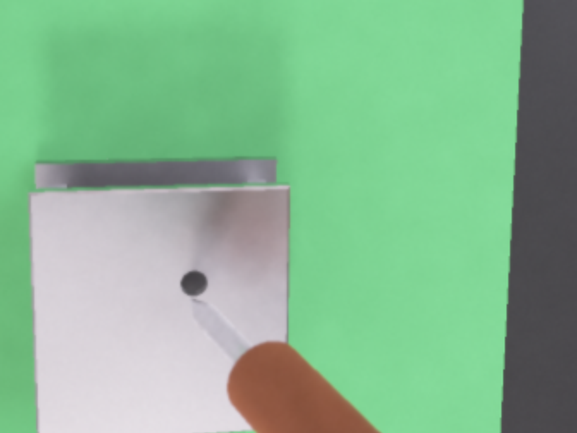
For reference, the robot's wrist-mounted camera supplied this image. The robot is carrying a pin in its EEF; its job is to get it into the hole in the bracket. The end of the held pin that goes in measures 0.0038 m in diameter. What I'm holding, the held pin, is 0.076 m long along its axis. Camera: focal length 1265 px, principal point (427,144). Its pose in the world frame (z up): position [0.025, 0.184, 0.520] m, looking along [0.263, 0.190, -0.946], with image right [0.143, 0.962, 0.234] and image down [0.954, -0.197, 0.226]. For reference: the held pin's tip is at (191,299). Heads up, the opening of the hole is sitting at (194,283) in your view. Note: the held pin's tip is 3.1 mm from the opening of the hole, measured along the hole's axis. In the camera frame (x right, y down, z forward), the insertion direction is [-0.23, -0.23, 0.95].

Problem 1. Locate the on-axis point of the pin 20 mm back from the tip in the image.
(243,355)
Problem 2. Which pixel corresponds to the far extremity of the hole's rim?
(196,296)
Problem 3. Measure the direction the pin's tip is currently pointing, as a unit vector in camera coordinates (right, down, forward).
[-0.52, -0.30, 0.80]
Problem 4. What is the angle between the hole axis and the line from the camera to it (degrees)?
20°
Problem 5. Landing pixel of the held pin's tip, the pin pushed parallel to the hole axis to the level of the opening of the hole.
(189,293)
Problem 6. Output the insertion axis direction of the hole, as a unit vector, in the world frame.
[0.00, 0.00, -1.00]
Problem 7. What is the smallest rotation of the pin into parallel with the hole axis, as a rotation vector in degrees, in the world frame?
[17, -9, 0]
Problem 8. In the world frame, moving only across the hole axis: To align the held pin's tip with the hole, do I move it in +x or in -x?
-x
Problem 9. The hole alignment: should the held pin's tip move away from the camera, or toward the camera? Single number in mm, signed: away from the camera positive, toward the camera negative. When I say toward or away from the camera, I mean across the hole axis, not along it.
-1.4
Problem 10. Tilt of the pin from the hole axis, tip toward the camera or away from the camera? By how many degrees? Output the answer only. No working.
toward, 8°
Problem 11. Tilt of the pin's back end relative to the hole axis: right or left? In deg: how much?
right, 17°
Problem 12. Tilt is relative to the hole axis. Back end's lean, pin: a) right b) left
a
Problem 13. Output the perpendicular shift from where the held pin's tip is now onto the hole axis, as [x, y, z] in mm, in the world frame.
[-1.4, 0.9, 0.0]
